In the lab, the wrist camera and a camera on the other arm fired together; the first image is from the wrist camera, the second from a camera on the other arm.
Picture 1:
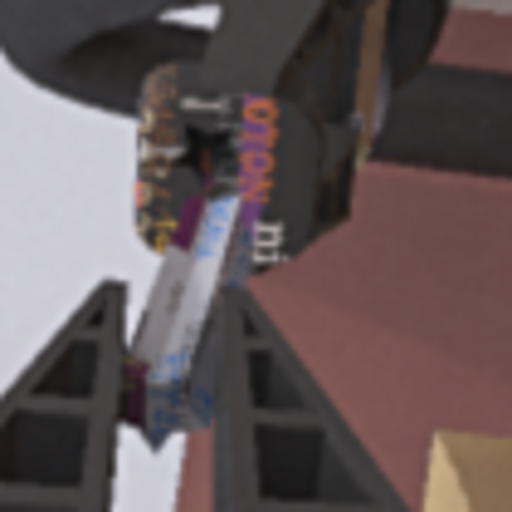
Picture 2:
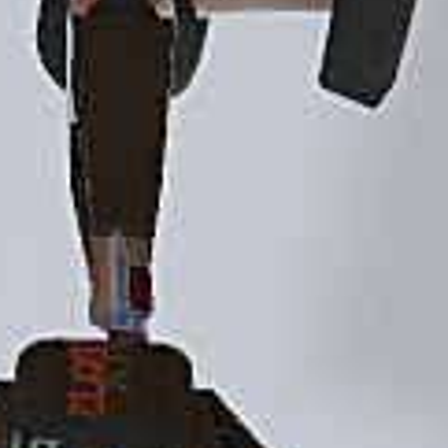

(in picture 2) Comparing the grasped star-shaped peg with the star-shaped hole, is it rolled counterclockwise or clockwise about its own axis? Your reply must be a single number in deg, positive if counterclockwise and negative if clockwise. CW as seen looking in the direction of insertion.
4.5
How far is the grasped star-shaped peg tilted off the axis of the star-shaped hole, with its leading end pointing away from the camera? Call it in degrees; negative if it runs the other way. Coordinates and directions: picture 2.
-9.4
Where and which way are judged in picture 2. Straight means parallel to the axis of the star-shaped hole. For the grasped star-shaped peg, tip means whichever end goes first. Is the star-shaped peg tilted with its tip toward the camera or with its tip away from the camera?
It's tilted 9.4° with its tip toward the camera.
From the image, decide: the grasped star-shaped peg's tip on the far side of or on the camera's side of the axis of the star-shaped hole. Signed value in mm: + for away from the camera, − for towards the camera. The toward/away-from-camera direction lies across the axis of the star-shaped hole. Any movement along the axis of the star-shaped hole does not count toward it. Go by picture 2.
-0.9
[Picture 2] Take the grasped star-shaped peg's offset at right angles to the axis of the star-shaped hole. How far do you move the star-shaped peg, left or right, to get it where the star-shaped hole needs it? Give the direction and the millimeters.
1.6 mm right
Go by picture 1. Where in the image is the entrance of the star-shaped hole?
x=208, y=154
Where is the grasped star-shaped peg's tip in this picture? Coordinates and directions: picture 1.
x=215, y=225
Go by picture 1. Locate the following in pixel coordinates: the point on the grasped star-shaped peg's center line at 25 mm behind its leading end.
x=189, y=304
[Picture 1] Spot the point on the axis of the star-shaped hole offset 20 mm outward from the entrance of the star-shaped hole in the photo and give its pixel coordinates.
x=210, y=204
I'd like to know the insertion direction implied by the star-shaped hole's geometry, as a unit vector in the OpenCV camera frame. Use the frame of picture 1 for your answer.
[0.11, -0.53, 0.84]
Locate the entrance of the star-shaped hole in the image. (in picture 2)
x=131, y=415
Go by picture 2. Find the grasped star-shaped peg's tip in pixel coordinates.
x=123, y=325
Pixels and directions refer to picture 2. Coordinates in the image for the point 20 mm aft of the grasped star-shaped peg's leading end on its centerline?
x=121, y=276
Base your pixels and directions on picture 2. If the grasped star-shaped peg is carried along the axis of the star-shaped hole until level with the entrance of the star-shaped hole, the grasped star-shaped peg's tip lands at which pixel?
x=123, y=411
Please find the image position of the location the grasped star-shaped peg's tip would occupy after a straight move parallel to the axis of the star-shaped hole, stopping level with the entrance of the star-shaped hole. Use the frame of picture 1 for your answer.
x=212, y=163
